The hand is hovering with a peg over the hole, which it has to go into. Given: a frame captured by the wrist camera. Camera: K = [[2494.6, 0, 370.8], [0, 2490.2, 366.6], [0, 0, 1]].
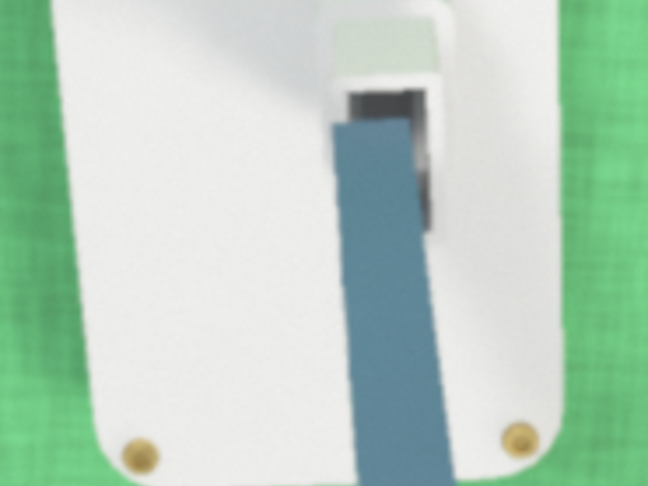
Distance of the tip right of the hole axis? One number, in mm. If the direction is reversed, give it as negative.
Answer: -1.8
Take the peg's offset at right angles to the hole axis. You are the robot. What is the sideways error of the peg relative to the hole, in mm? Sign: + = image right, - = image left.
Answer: -1.8 mm
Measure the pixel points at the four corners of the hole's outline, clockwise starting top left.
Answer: x=345, y=90, x=427, y=87, x=432, y=233, x=353, y=236
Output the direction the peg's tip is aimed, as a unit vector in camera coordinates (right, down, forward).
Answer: [-0.05, -0.56, 0.83]
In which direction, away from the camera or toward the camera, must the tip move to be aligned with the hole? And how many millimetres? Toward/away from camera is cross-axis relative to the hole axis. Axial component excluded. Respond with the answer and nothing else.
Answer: 2.1 mm toward
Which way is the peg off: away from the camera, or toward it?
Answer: away
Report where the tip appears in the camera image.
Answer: x=373, y=187
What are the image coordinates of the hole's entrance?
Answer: x=389, y=162
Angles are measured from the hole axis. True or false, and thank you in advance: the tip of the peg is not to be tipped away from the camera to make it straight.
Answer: False
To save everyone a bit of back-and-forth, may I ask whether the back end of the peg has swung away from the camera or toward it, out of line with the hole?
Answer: Away
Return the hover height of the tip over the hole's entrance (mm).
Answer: 1.6
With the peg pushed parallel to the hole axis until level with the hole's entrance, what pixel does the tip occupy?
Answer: x=372, y=181
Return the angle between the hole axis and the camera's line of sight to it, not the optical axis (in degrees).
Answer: 20
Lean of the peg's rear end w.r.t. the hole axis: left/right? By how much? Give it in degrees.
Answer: 3 degrees right
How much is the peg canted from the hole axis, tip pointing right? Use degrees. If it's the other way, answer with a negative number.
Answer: -3
